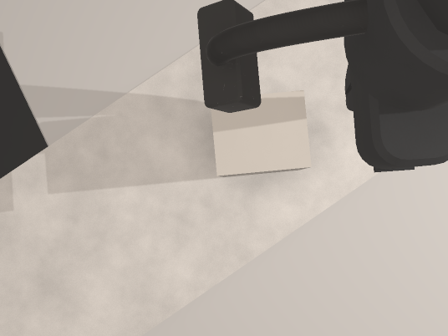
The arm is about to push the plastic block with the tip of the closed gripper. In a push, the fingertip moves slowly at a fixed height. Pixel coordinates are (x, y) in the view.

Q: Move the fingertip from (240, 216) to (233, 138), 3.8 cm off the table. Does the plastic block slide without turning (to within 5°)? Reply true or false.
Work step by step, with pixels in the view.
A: In the view, it goes mostly up.
The center of mass is at (259, 138).
The push's line passes left of the center of mass.
Pushing up, left of the center of mass, turns it clockwise.
Answer: false
